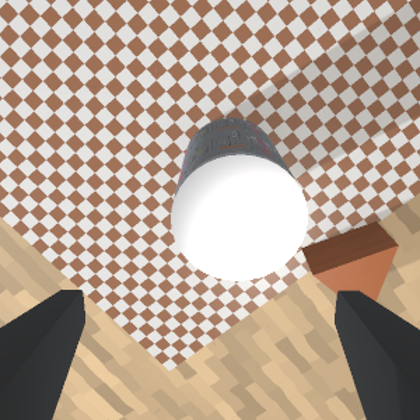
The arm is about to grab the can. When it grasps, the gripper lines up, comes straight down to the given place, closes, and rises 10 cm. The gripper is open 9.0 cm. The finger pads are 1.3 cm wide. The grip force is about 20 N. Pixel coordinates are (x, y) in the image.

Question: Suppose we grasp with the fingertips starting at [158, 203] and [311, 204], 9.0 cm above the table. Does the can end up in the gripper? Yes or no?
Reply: Yes
